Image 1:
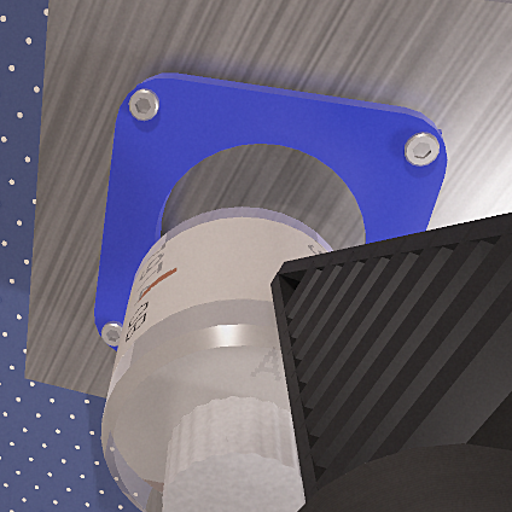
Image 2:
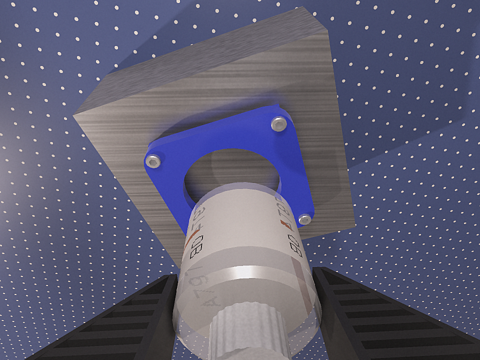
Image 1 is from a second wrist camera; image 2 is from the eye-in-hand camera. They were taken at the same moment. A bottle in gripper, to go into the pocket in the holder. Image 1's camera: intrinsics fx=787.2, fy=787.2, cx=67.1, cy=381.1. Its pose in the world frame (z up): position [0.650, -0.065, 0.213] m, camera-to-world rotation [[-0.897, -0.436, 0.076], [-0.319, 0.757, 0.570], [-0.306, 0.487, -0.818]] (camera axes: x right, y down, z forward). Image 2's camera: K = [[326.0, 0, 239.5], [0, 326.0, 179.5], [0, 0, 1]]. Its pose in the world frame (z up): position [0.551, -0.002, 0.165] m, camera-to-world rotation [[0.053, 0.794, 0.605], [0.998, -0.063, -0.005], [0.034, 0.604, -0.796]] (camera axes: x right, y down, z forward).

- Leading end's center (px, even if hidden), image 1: (236, 303)
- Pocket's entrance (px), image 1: (255, 248)
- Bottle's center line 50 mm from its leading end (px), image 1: (238, 478)
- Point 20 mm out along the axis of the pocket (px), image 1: (244, 285)
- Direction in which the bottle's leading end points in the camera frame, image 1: [0.17, -0.55, 0.82]
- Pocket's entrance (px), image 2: (232, 190)
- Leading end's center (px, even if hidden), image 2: (241, 224)
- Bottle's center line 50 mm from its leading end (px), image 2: (249, 346)
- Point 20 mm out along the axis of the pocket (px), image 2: (233, 222)
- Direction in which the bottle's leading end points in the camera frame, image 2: [-0.03, -0.48, 0.88]
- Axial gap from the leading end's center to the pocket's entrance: 21.6 mm
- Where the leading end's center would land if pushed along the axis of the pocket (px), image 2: (239, 189)
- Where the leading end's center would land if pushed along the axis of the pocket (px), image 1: (250, 261)
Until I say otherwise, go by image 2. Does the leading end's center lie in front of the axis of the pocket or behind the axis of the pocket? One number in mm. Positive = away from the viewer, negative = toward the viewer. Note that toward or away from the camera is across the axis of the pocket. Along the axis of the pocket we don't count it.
-0.4
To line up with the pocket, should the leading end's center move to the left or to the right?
Left
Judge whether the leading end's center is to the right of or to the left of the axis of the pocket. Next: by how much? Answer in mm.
Right, 3.2 mm
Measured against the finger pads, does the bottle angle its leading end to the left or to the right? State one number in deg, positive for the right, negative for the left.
0
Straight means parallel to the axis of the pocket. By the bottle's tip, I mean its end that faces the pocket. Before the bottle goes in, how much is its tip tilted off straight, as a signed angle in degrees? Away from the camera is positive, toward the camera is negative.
+9°
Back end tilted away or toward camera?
toward
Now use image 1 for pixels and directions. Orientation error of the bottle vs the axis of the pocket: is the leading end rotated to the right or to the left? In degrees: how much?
Left, 8°
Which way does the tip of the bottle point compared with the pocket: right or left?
Left
